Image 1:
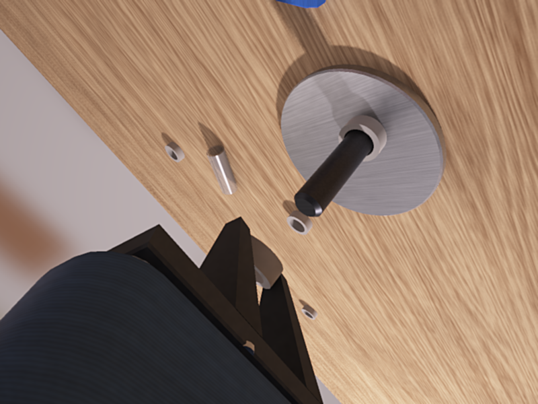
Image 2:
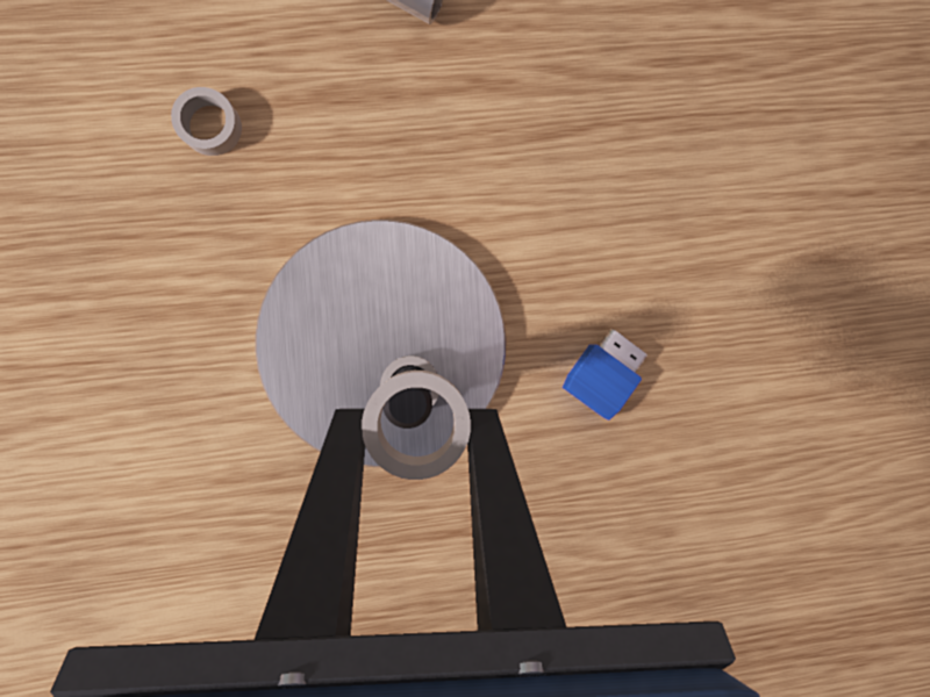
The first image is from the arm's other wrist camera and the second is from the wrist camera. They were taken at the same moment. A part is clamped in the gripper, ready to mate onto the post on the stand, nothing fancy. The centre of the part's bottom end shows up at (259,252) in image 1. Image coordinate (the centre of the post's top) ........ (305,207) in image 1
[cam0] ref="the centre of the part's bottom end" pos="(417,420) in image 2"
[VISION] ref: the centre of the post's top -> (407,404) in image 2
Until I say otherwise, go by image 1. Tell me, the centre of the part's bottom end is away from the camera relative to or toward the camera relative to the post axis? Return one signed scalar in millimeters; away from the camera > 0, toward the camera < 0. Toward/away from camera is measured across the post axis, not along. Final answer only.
-1.2
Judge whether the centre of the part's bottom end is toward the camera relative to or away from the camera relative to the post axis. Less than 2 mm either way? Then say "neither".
neither
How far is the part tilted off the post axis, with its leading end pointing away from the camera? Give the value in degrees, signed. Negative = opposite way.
-2
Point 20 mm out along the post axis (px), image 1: (279,239)
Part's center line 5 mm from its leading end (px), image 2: (416,423)
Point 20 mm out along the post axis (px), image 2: (405,416)
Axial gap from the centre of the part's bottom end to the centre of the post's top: 30.2 mm
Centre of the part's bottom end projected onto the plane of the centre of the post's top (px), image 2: (417,402)
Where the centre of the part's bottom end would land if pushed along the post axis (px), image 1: (301,202)
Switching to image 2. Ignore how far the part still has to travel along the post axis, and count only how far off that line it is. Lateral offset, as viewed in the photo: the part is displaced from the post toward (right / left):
Right
